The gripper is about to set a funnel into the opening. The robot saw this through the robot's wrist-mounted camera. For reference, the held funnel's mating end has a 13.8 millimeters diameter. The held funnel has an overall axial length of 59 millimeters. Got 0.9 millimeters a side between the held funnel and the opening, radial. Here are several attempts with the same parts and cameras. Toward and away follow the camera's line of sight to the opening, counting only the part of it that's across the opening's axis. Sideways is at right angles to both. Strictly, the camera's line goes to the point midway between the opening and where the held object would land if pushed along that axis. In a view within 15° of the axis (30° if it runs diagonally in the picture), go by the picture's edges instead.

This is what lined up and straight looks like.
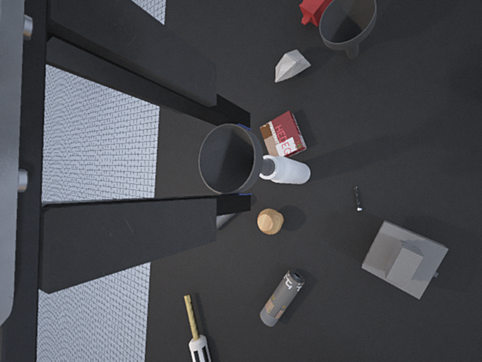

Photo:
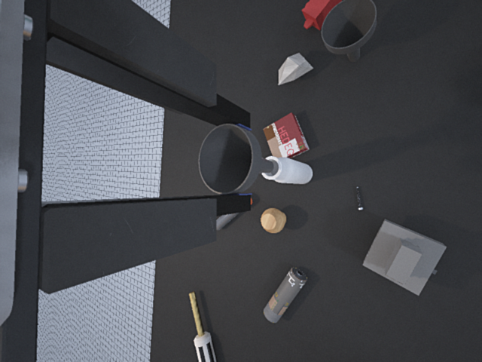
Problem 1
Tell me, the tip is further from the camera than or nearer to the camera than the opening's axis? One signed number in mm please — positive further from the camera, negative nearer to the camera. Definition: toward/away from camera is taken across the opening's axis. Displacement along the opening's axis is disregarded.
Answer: -2.0

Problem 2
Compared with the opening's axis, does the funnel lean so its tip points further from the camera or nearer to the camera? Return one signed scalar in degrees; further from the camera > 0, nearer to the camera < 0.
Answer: -2.1

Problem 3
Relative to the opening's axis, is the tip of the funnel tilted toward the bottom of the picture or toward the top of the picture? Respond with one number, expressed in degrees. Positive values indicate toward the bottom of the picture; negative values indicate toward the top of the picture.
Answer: -0.6
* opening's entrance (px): (270, 167)
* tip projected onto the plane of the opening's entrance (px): (272, 167)
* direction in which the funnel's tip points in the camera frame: [0.58, 0.03, 0.82]
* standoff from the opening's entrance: 9.6 mm

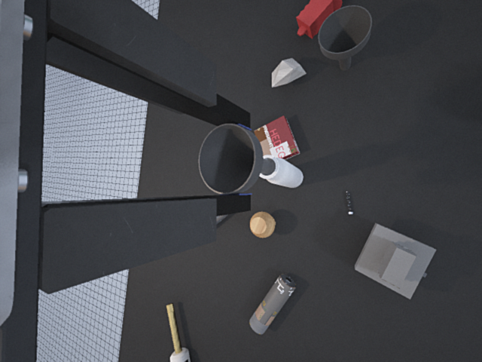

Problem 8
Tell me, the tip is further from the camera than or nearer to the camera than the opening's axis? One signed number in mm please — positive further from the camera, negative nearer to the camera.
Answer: 0.3

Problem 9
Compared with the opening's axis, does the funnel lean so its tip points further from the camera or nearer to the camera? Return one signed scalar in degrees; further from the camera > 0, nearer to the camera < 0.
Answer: -4.0

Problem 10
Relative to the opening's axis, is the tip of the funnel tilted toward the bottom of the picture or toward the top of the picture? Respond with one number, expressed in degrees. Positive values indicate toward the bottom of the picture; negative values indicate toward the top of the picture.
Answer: -5.2
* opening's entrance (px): (267, 166)
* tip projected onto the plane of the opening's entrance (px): (266, 167)
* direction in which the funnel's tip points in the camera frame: [0.54, 0.03, 0.84]
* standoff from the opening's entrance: 0.8 mm

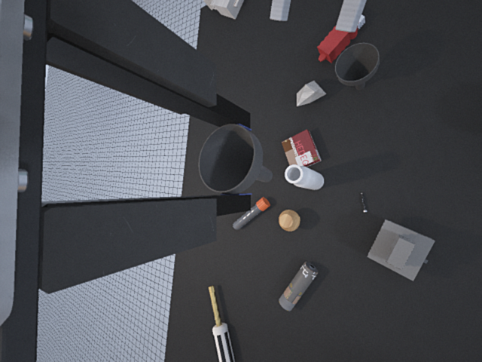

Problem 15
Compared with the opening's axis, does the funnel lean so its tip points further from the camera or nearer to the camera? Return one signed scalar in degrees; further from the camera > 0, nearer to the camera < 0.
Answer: -2.0

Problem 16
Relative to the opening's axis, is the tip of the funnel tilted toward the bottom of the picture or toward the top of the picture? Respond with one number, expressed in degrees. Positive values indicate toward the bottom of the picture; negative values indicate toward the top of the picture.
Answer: 4.5
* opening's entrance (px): (293, 173)
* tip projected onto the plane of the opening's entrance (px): (293, 182)
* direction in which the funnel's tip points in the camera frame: [0.55, 0.17, 0.82]

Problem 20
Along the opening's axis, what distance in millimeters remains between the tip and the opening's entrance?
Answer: Unclear from this far: roughly 52 to 77 mm. A closer look would settle it.

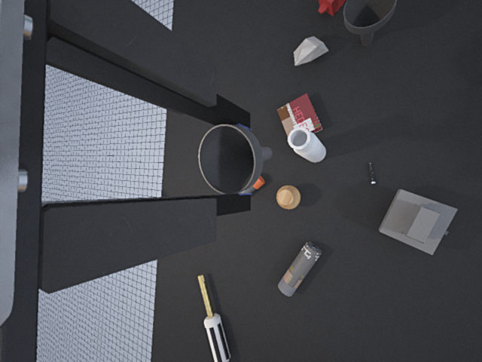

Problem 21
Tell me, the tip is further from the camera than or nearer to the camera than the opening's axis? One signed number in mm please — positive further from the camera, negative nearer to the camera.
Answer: 7.8

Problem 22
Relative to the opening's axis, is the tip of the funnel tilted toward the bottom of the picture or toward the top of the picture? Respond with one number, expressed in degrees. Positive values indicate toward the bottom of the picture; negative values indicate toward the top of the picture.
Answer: -13.2
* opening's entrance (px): (298, 138)
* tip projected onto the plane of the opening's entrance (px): (277, 157)
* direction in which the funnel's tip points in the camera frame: [0.54, -0.18, 0.82]

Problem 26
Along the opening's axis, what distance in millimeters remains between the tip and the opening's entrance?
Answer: Unclear from this far: roughly 17 to 39 mm. A closer look would settle it.
